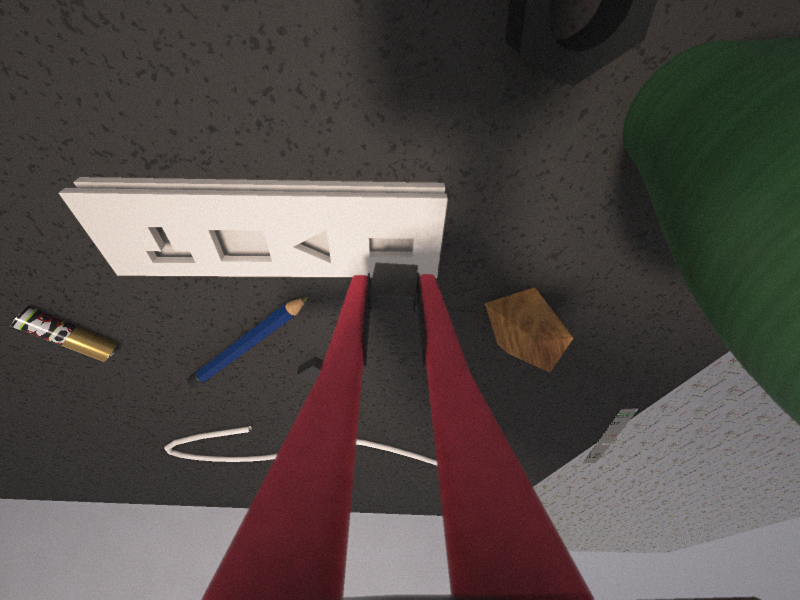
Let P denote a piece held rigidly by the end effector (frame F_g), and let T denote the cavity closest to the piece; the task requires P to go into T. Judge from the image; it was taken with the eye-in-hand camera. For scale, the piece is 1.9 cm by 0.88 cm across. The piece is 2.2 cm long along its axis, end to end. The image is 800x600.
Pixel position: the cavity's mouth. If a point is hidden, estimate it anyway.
(391, 248)
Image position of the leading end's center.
(396, 270)
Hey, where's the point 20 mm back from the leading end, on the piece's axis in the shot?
(392, 301)
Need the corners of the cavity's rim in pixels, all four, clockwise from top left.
(368, 238), (413, 238), (412, 257), (369, 257)
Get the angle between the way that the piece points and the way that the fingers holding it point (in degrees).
10°
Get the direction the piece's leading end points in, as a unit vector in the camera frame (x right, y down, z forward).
[0.09, -0.70, 0.71]
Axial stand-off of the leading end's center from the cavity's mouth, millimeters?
16.3 mm
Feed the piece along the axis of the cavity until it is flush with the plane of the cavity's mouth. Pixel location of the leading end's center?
(396, 248)
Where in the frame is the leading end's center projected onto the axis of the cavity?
(391, 269)
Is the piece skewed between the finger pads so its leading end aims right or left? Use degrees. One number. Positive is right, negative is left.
+6
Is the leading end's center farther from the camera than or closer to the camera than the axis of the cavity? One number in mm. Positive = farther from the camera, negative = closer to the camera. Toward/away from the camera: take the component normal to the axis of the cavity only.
+0.5
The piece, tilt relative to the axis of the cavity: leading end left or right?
right
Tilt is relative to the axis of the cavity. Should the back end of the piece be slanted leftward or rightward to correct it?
It should be slanted rightward.
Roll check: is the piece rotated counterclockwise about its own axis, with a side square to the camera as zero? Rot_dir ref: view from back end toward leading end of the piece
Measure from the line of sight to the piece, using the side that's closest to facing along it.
yes
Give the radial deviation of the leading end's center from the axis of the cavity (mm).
2.5 mm
